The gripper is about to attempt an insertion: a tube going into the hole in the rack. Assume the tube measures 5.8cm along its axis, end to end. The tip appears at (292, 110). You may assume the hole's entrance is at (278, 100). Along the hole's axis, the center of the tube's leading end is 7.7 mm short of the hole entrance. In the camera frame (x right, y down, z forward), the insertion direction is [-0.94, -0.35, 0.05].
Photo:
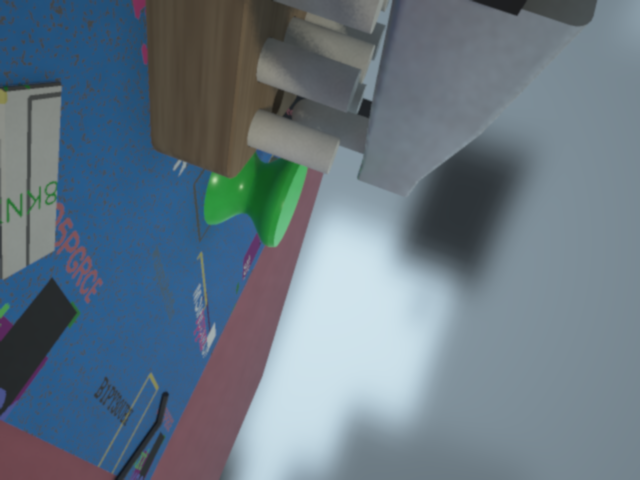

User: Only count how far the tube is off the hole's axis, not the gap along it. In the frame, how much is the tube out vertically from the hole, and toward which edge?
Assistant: 2.0 mm, toward the bottom edge
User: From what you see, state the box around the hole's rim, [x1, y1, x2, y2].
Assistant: [271, 82, 284, 117]
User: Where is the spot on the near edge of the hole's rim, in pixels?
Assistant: (274, 98)
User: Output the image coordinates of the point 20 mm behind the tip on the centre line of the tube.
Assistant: (337, 126)
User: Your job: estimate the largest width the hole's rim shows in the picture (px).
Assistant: 37
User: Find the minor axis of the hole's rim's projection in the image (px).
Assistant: 8
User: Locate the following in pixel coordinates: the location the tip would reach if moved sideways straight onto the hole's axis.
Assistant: (295, 106)
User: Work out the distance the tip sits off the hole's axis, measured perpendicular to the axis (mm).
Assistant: 2.5
